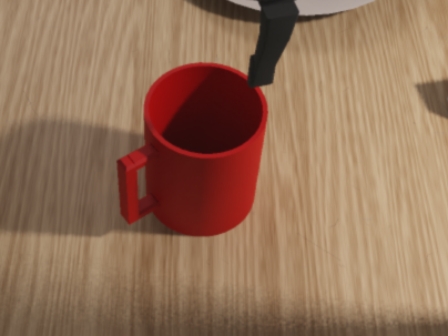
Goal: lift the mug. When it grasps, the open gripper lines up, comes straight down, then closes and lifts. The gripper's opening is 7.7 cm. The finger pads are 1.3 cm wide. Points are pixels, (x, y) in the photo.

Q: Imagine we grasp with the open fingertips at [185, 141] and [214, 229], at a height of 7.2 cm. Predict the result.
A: It's held firmly, and lifts cleanly.
